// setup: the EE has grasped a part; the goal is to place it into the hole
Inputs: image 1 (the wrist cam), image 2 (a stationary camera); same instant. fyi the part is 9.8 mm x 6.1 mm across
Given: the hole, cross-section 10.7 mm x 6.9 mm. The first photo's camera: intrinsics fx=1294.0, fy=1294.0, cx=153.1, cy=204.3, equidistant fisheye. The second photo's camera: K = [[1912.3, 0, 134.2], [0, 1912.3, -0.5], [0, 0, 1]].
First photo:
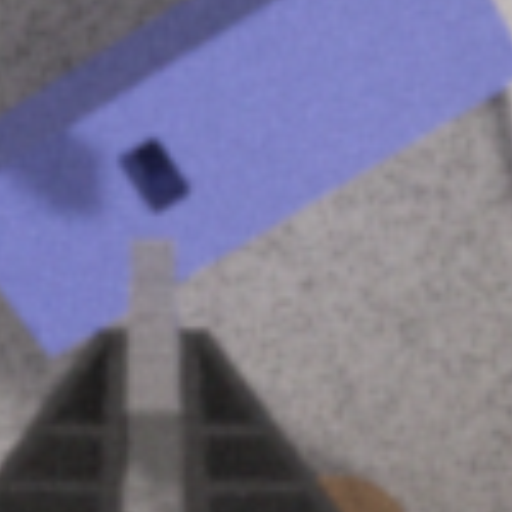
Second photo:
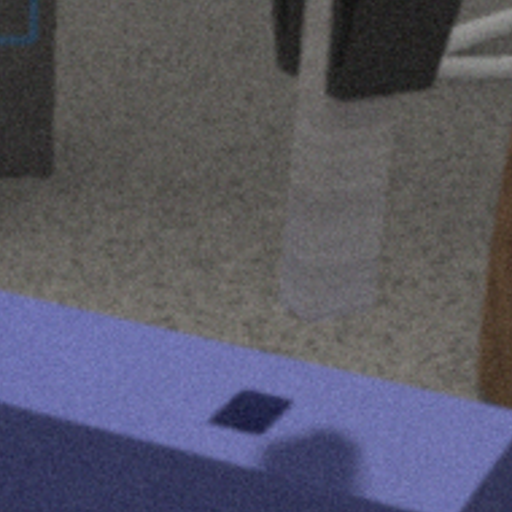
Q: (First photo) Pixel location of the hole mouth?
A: [155, 176]

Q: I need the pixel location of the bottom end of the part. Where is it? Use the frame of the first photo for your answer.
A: [153, 268]

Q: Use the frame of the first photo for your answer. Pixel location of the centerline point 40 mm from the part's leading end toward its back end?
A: [153, 420]

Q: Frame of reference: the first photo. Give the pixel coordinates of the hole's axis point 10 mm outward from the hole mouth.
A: [159, 201]

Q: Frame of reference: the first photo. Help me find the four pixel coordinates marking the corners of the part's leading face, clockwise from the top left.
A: [130, 236], [175, 236], [174, 301], [131, 301]

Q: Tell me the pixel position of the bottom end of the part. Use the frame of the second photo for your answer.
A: [325, 306]

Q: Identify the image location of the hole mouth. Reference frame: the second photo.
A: [251, 411]

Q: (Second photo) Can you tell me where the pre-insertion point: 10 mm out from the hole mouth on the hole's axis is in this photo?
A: [255, 332]

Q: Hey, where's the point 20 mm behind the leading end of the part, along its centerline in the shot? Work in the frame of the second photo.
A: [341, 147]

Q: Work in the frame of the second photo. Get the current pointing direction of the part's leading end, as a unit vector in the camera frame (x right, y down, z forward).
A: [-0.06, 0.96, 0.28]

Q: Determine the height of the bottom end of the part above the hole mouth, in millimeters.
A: 11.7 mm

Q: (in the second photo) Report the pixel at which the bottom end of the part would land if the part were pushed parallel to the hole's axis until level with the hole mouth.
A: [321, 398]

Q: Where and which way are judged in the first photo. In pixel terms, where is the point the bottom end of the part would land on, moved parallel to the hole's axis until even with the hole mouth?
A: [148, 236]

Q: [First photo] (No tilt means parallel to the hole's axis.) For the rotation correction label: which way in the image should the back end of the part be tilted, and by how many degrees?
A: Right, 3.0°

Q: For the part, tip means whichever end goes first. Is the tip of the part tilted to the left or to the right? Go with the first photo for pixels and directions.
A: The tip is tilted to the right.

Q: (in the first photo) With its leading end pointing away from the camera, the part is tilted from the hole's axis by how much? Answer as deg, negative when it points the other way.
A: -0.2

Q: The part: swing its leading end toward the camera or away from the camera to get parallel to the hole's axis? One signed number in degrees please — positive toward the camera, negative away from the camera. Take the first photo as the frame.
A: -0.2

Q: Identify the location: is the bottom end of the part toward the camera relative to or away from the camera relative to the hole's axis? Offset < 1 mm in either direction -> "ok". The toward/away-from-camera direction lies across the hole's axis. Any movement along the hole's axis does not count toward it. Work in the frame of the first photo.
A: away

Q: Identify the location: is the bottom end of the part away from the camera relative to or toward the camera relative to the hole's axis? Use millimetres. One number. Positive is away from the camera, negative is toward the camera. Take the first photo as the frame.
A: 9.1

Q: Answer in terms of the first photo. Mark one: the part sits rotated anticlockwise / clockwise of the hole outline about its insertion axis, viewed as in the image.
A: clockwise

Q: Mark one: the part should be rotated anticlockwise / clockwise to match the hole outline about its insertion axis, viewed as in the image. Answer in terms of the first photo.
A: anticlockwise

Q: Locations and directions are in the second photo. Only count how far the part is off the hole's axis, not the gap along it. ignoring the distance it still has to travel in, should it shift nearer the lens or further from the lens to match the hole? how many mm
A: nearer the lens, 4.8 mm

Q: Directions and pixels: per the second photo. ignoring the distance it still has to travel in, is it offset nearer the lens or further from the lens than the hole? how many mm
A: further from the lens, 4.8 mm
